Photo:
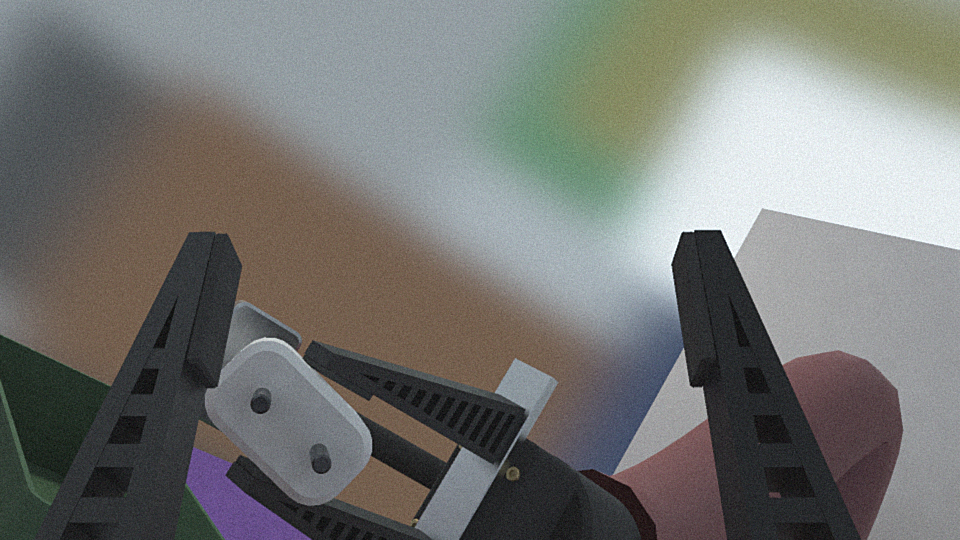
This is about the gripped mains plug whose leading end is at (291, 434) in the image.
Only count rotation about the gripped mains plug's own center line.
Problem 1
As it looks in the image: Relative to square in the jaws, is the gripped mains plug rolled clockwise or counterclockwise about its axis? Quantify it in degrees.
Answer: 13° clockwise
